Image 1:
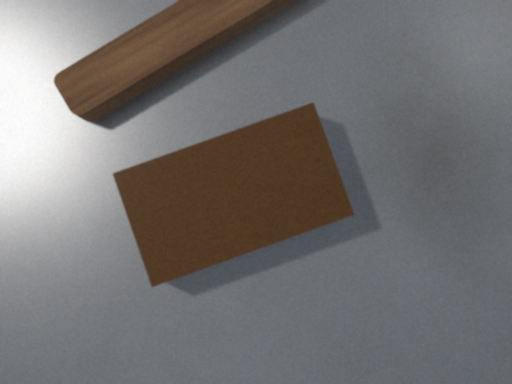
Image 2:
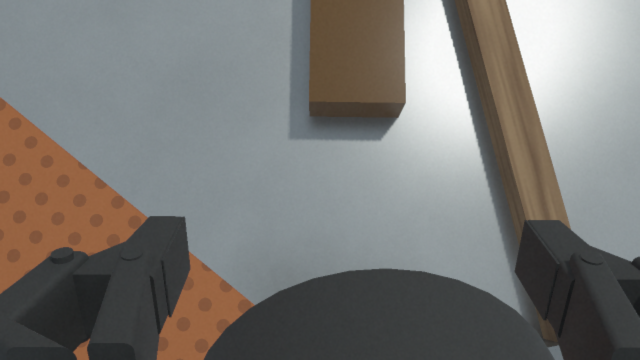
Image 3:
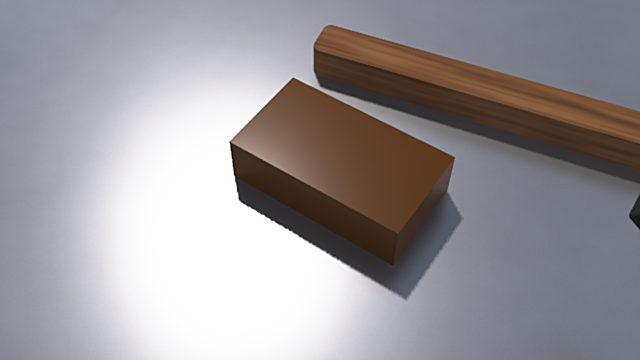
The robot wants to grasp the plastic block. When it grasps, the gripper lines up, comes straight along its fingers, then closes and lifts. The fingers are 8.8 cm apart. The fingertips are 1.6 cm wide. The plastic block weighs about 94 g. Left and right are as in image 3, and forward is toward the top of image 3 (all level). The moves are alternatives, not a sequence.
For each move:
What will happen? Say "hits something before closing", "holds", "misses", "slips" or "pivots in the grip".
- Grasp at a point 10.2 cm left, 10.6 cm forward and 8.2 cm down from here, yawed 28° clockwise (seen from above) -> misses
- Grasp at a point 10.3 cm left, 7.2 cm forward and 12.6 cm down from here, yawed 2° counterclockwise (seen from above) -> holds
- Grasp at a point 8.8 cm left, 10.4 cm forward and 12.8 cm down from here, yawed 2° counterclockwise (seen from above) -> hits something before closing
